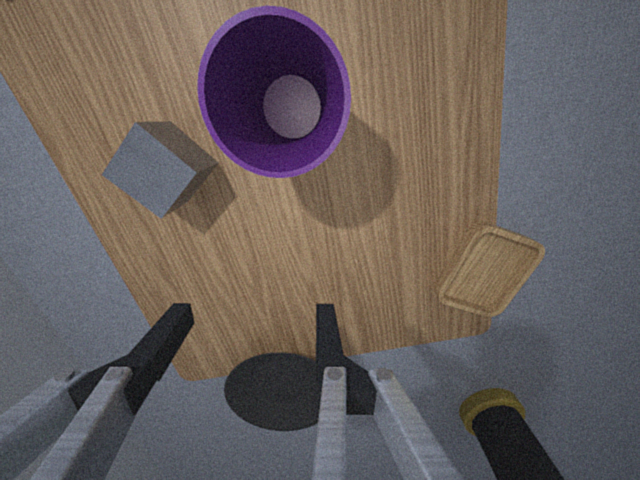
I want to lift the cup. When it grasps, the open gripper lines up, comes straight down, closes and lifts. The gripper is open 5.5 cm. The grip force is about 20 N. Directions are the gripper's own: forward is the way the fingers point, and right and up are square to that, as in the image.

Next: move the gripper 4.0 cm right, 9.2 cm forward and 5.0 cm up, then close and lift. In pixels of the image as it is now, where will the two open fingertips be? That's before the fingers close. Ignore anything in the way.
(294, 165) and (375, 166)

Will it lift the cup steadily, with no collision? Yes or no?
No
